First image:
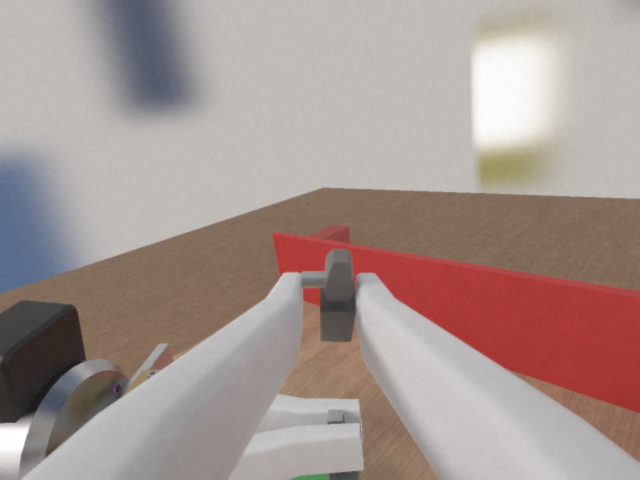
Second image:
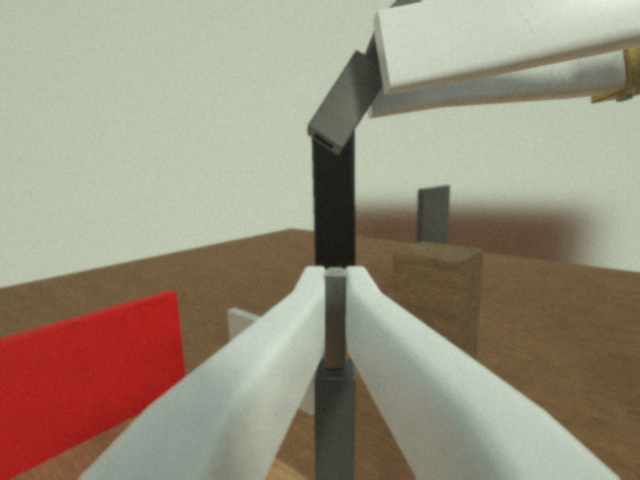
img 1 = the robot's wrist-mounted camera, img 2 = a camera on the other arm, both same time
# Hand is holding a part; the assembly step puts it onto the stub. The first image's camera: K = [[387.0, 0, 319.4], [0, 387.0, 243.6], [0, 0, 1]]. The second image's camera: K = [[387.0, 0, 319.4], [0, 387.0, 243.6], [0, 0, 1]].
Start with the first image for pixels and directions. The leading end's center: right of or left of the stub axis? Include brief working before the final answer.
Leading end at (335, 327), stub at (334, 412)
Gap along the axis ≈ 34.8 mm
Pushed straight on, it lands at (346, 405)
Its miss has a component of 13.2 px right
Scale that way ≈ 2.63 px/mm
Offset = 13.2 / 2.63 = 5.0 mm
=> Right

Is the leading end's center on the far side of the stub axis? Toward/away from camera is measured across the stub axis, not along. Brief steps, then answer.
The first image: leading end at (335, 327), stub at (334, 412)
The second image: leading end at (323, 141), stub at (335, 268)
Let g be the gap along the axis, d the offset away from the first image's camera, and s the offset to the right in the first image
s ≈ 5.0 mm
In the first image it looks 27.2 mm out along the axis: 0.73 g + 0.68 d - 0.01 s = 27.2
In the second image it looks -3.5 mm across the axis (right is positive): -0.99 d - 0.16 s = -3.5
Solving: g = 34.8 mm, d = 2.7 mm
=> Yes

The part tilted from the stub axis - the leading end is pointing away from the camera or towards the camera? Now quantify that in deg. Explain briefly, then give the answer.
If it were straight, the part would be seen about 58° from end-on
It's seen about 24° from end-on
Its rear end leans 58 - 24 = 34° towards the camera, so its leading end points away from the camera
=> Away, 34 deg

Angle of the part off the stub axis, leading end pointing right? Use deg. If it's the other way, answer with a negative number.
-4

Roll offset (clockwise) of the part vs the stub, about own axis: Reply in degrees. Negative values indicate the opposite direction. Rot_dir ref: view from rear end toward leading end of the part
-3

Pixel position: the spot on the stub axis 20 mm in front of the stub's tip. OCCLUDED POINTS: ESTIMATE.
(327, 368)

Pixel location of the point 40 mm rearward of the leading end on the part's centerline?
(339, 265)

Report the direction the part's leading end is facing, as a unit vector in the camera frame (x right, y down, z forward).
[0.00, 0.59, 0.81]

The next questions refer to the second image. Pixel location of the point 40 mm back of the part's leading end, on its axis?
(404, 16)

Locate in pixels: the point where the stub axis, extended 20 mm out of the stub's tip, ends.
(336, 196)

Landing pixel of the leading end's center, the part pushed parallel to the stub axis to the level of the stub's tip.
(323, 264)

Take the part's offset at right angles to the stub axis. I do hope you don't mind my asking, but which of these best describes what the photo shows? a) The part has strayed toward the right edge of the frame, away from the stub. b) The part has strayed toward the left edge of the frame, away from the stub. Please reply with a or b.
b

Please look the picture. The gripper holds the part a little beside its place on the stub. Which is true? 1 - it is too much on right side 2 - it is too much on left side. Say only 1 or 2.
2
